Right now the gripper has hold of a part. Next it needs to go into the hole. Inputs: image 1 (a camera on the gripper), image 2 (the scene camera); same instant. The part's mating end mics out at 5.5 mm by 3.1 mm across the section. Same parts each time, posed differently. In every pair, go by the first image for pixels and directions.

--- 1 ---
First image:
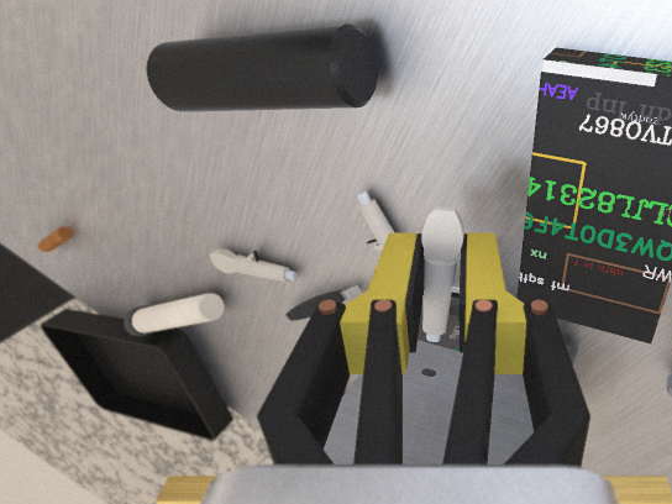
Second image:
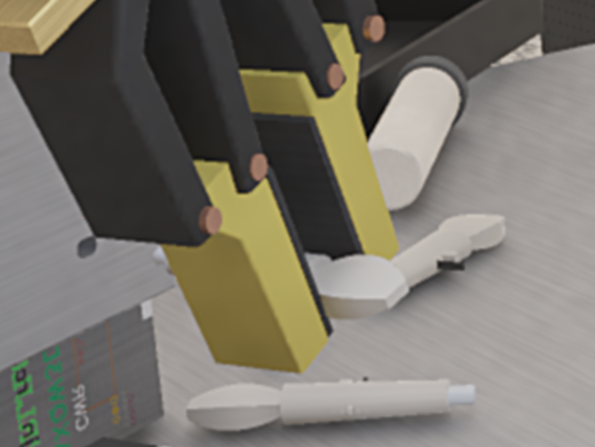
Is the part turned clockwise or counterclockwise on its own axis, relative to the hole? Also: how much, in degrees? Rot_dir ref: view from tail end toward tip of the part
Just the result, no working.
Counterclockwise, 16°
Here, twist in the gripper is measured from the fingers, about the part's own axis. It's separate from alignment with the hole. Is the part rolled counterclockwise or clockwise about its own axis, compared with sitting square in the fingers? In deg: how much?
Clockwise, 5°
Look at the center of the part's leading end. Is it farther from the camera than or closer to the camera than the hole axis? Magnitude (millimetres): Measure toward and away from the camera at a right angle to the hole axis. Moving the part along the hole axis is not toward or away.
Closer, 3 mm

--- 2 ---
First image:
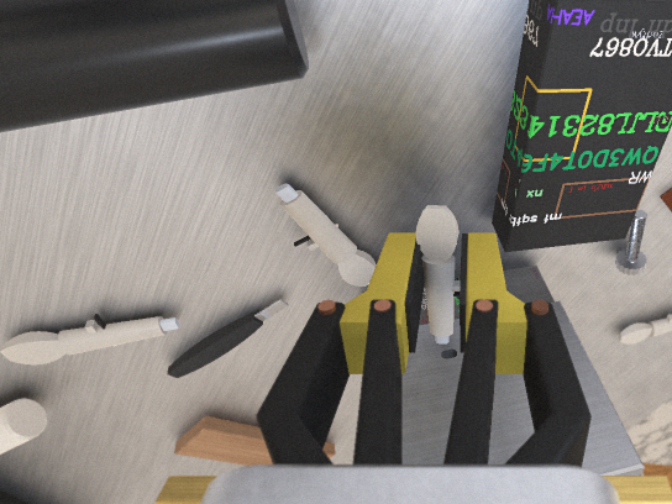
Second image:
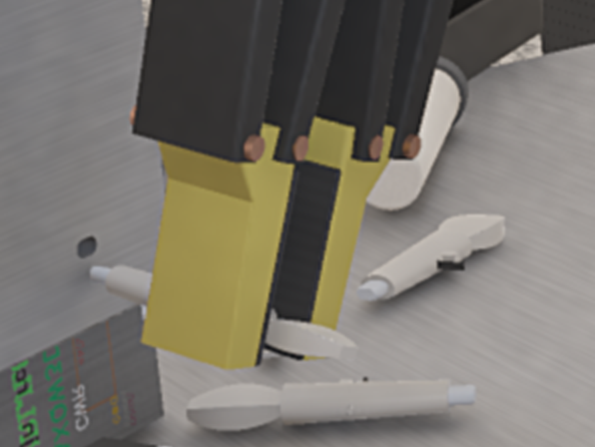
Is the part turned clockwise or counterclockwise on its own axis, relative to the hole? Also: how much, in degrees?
Clockwise, 22°
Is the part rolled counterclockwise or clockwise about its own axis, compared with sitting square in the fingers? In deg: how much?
Clockwise, 6°
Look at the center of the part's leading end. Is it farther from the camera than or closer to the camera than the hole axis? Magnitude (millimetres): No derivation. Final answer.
Farther, 5 mm
